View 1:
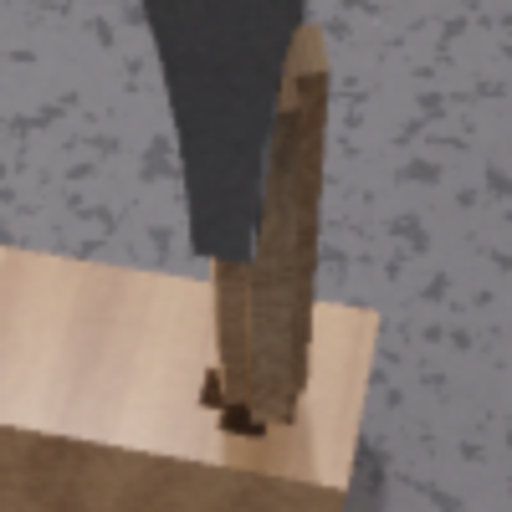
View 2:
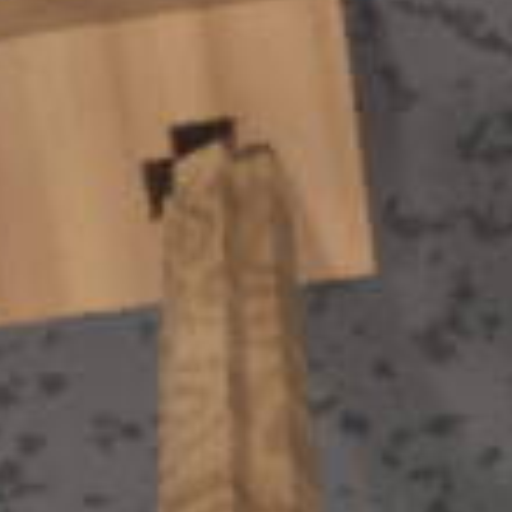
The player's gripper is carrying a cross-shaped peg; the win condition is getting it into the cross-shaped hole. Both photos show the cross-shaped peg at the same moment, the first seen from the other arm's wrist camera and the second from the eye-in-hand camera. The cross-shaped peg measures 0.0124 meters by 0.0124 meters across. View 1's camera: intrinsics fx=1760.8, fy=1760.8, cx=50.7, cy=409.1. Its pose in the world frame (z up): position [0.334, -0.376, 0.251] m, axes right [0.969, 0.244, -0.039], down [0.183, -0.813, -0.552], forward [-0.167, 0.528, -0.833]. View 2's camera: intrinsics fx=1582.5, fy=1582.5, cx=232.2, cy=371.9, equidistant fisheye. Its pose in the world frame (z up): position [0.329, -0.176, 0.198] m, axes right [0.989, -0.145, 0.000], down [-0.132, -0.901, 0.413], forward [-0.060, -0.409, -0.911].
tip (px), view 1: (262, 381)
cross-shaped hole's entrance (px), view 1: (249, 395)
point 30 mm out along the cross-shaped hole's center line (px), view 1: (261, 271)
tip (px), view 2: (226, 193)
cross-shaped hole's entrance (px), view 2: (211, 183)
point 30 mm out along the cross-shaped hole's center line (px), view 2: (207, 281)
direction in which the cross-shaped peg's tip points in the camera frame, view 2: [-0.03, -0.64, 0.77]
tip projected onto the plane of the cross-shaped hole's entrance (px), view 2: (226, 181)
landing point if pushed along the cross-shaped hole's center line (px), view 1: (260, 397)

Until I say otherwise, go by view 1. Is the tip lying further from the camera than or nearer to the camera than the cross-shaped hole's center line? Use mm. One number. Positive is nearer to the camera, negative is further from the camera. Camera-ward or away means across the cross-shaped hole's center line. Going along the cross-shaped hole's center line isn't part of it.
+0.2

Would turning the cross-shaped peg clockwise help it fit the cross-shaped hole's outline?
Yes.

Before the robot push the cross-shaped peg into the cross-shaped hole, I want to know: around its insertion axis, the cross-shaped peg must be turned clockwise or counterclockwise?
Clockwise

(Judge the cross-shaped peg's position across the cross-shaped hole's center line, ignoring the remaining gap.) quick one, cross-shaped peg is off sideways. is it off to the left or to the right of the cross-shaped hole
to the right

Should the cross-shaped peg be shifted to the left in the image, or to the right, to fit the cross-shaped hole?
It should be shifted to the left.

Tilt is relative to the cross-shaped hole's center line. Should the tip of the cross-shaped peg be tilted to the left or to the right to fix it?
The tip should be tilted to the left.

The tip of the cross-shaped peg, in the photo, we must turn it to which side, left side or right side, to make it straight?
left

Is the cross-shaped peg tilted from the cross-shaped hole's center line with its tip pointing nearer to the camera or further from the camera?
further

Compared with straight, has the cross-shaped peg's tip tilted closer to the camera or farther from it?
Farther from the camera.

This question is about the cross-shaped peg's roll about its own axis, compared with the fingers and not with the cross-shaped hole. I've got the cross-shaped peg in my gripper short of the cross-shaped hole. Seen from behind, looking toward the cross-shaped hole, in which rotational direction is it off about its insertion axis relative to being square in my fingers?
Counter-clockwise

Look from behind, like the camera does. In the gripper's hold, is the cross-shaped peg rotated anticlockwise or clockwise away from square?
It's rotated anticlockwise by 21 degrees.
